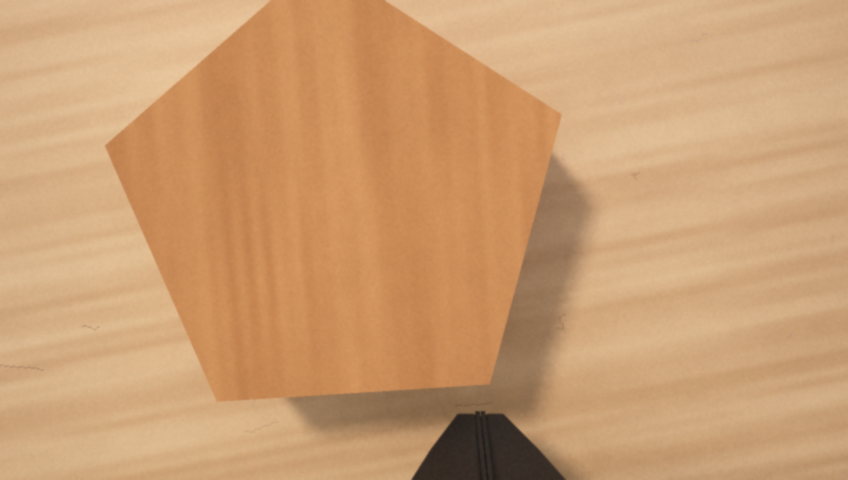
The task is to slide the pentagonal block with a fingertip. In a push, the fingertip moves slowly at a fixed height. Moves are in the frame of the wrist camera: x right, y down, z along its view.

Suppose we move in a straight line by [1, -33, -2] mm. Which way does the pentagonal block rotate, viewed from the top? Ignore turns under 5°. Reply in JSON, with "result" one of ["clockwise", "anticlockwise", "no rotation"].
{"result": "anticlockwise"}
